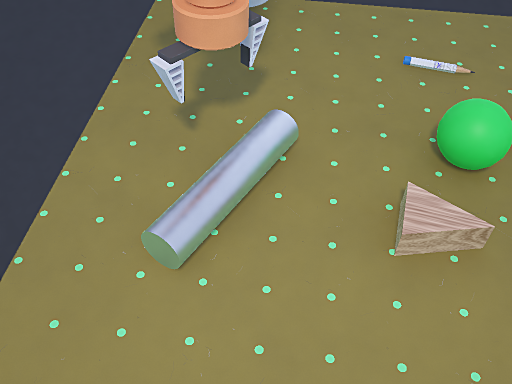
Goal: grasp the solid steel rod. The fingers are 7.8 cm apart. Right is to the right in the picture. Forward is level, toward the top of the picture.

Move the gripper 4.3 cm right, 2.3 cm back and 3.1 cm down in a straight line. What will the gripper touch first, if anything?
Nothing
